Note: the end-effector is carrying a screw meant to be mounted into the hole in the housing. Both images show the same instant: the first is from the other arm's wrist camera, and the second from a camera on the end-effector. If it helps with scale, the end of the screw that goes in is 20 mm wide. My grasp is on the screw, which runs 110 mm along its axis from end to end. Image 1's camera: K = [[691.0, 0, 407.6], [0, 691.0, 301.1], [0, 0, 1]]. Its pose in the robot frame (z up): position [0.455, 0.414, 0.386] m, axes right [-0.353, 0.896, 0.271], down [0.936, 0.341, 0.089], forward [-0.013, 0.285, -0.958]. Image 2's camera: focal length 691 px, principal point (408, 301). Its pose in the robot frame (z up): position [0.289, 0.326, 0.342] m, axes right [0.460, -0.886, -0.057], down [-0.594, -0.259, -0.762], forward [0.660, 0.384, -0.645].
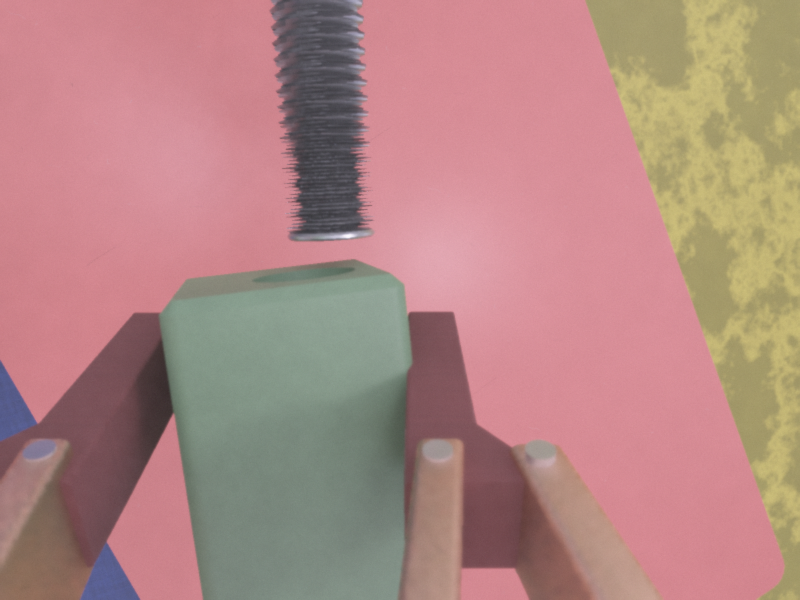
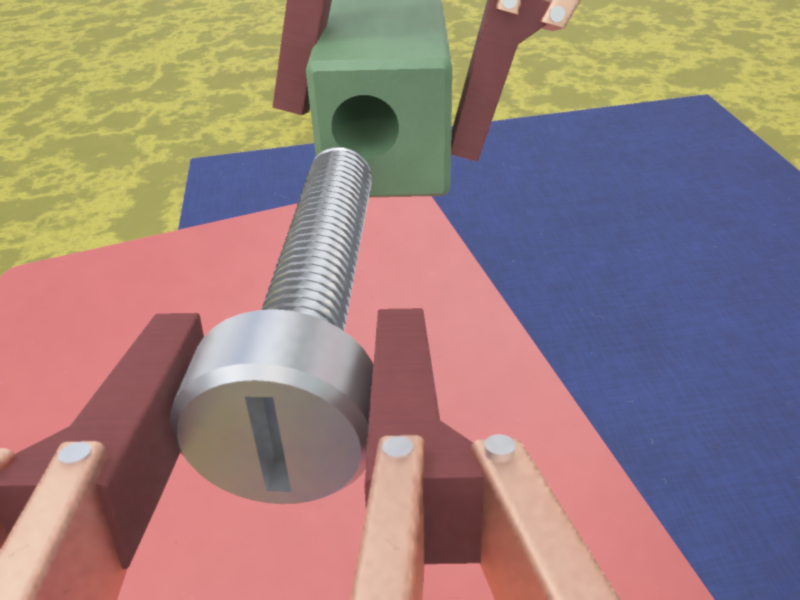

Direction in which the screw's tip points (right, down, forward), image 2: [0.04, -0.60, 0.80]
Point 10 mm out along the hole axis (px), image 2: (363, 141)
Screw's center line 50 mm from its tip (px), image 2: (317, 264)
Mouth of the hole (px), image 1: (304, 274)
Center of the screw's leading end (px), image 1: (331, 237)
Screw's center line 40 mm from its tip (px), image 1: (319, 48)
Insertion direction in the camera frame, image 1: [0.10, 0.98, 0.15]
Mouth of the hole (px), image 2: (365, 127)
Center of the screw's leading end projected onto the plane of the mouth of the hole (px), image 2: (342, 165)
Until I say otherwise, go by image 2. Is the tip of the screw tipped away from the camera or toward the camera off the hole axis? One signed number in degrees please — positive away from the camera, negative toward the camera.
1
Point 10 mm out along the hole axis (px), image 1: (298, 224)
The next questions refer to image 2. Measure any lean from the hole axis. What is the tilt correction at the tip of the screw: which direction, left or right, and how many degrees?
Left, 3°
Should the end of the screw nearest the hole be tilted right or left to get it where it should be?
left
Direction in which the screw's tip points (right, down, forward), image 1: [0.05, 0.99, 0.17]
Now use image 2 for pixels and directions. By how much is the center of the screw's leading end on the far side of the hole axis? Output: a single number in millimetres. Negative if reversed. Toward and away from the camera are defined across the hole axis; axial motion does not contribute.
14
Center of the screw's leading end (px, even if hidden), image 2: (341, 175)
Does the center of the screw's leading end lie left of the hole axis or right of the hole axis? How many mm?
Left, 6 mm
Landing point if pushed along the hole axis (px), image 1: (334, 265)
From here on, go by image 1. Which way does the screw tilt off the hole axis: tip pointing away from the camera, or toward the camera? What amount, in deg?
Away, 1°
